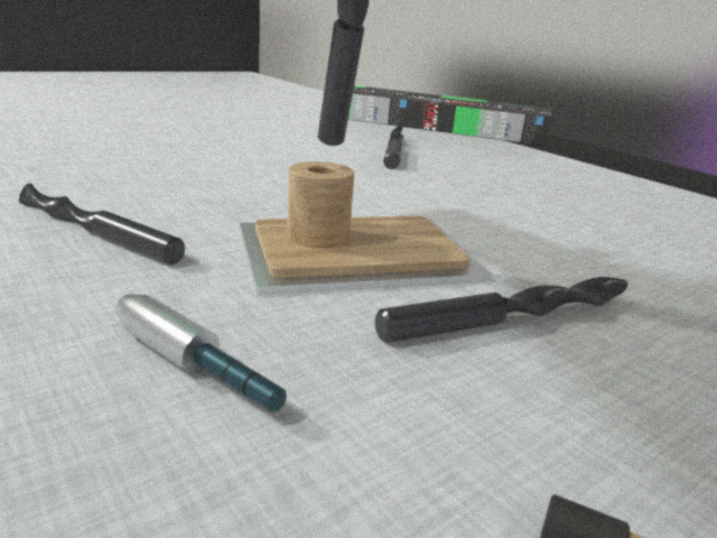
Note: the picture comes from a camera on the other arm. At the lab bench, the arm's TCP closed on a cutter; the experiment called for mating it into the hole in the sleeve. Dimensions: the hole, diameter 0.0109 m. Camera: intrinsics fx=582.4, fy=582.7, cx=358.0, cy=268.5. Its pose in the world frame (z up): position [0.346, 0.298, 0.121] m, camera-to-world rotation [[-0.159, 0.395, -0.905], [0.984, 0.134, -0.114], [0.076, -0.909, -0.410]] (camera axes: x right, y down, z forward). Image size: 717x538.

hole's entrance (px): (322, 169)
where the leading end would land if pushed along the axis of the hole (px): (329, 168)
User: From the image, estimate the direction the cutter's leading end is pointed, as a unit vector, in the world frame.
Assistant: [-0.23, -0.14, -0.96]
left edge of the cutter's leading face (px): (319, 139)
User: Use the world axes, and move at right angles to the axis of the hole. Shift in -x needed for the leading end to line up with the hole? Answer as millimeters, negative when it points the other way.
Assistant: -2.7
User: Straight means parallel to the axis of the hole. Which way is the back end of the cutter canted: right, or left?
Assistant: It's canted right.
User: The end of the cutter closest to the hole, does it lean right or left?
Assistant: It leans left.
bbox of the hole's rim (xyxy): [308, 165, 335, 173]
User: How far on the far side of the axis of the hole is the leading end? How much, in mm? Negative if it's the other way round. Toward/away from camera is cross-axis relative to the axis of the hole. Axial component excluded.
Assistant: 2.2
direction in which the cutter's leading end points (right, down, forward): [-0.18, 0.76, 0.62]
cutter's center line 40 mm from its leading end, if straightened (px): (336, 28)
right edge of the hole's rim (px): (336, 170)
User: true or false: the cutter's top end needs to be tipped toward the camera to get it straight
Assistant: false
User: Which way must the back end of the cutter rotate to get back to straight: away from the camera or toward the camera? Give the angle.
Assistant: Away from the camera, 15°
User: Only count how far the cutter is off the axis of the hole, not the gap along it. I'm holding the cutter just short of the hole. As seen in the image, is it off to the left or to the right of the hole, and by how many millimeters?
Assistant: To the right, 2.7 mm
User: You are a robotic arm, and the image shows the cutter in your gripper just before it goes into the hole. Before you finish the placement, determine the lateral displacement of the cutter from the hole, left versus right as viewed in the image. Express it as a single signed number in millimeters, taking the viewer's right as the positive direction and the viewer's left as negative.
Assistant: +2.7 mm
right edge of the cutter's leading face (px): (341, 142)
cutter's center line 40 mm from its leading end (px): (347, 34)
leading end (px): (330, 140)
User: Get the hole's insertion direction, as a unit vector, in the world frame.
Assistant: [0.00, 0.00, -1.00]
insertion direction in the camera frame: [-0.08, 0.91, 0.41]
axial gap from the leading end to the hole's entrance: 10.9 mm
